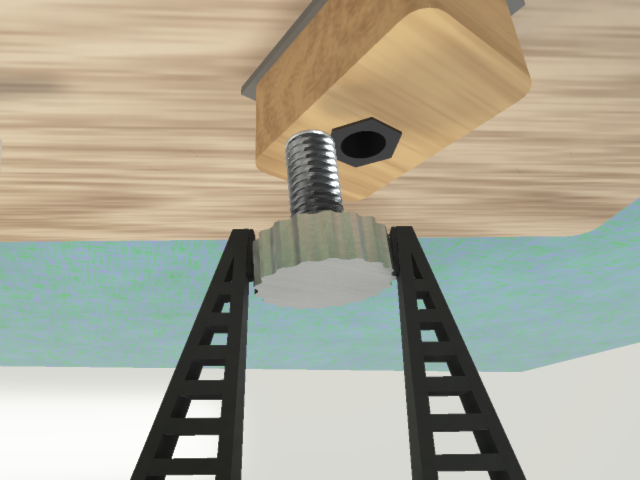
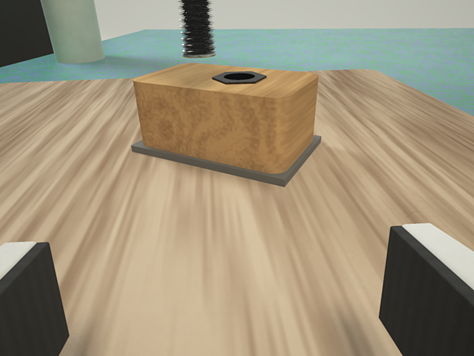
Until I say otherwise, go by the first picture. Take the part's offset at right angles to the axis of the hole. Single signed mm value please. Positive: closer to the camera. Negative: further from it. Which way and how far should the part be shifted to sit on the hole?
-23.1

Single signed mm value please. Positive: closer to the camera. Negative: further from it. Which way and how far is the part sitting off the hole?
23.1

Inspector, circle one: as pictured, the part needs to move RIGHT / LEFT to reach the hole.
Right

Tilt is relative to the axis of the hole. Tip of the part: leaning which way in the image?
Left

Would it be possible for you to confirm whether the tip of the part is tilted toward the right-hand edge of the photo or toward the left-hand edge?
It is tilted toward the left-hand edge.
